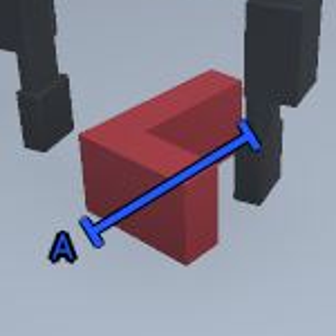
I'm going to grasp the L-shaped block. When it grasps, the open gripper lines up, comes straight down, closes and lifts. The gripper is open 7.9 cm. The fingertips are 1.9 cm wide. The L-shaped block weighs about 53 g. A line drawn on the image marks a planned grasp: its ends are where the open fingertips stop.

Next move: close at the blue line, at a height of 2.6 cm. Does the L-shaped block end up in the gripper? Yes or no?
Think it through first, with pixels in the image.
Open fingertips: (91, 232) and (249, 135)
Way in: clear.
The fingers overlap it by 0.7 cm from their tips.
Width at the pads: 1.6 cm
Once gripped, the pads press on it head-on.
Weight: about 53 g
Center of mass: (166, 159), 3.0 cm horizontally from the middle of where it's gripped
The pads can hold that.
Answer: Yes
